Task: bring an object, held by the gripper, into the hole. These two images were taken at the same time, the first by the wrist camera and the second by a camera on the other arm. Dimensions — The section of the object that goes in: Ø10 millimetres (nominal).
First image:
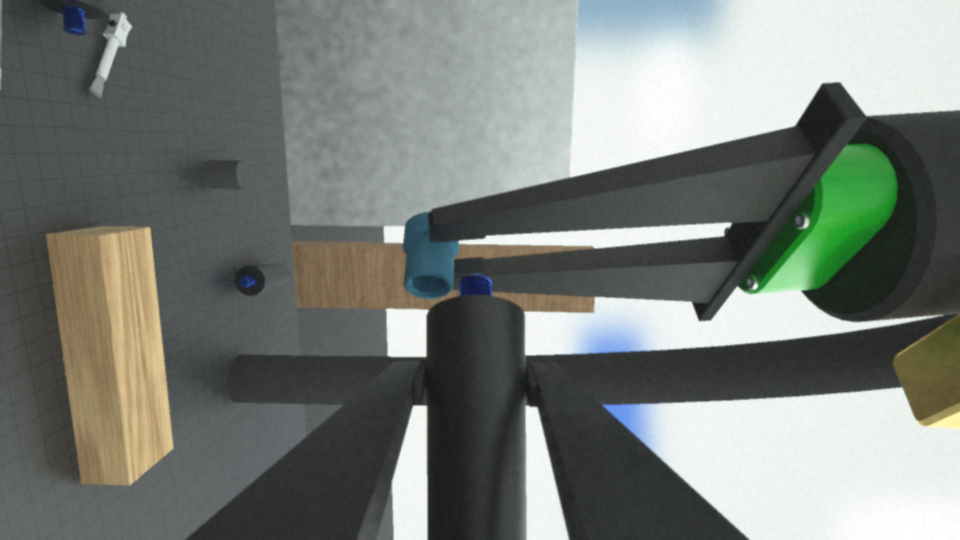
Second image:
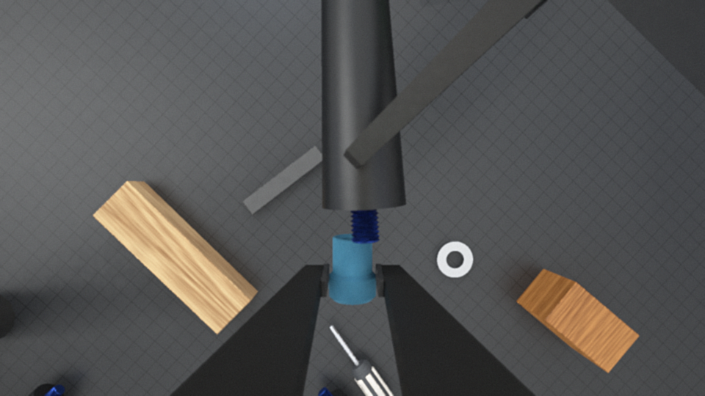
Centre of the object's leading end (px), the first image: (475, 281)
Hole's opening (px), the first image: (428, 286)
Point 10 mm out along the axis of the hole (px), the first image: (426, 315)
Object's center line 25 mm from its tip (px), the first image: (476, 359)
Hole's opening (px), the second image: (352, 236)
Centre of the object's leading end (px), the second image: (365, 241)
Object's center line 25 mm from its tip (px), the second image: (362, 168)
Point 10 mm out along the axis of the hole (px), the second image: (352, 210)
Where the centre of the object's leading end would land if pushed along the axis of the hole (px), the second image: (365, 243)
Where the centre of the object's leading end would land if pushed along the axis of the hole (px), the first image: (475, 279)
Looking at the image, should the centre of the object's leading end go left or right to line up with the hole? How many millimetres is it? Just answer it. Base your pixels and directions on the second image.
4.8 mm left
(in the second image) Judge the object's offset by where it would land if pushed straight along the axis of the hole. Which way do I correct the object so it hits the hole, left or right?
left
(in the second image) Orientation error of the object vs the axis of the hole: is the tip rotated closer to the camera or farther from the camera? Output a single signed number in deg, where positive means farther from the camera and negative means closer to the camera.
0.5
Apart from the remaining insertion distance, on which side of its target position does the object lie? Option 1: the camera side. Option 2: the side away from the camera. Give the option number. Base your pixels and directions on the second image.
1
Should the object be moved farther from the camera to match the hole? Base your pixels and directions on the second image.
Yes
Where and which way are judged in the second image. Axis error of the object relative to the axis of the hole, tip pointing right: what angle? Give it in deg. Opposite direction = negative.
2.6
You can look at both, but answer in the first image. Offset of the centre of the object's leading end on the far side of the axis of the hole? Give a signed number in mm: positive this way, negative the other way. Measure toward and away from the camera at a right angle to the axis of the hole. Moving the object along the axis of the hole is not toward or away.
-5.3
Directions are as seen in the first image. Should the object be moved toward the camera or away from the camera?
away from the camera
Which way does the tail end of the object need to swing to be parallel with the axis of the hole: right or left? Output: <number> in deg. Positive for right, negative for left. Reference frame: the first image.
-0.6
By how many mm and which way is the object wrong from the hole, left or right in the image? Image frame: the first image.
14.3 mm right
